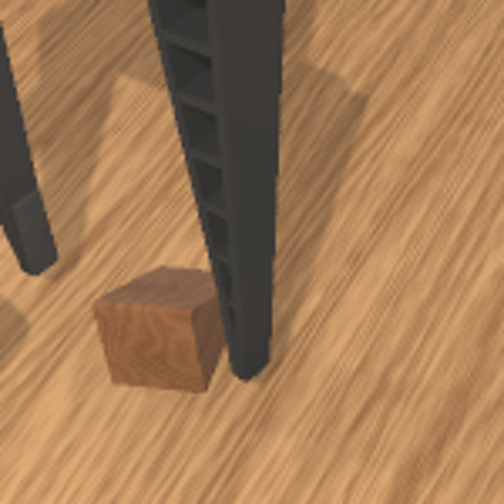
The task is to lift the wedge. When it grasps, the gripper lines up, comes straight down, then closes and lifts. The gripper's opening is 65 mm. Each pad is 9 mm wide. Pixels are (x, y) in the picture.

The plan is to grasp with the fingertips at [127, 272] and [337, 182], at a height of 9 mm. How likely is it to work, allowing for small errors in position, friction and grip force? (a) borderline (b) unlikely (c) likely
b
